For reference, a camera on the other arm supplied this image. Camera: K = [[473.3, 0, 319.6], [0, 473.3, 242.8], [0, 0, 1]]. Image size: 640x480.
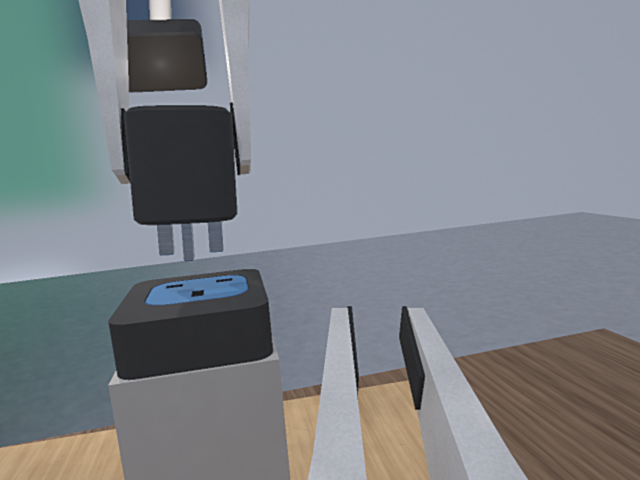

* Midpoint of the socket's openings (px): (198, 288)
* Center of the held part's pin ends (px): (190, 256)
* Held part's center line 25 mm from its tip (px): (186, 199)
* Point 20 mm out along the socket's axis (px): (192, 243)
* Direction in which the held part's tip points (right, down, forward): [0.03, 0.99, 0.15]
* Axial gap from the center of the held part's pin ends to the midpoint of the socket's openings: 13 mm
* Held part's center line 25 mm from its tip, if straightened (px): (183, 199)
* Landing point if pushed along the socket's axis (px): (194, 285)
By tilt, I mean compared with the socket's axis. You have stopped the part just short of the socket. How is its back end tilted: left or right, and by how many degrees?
Right, 2.8°
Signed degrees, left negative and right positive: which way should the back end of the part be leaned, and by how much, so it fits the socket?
-2.8°
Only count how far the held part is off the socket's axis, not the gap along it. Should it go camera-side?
Yes.
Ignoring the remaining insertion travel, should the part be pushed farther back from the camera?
No.
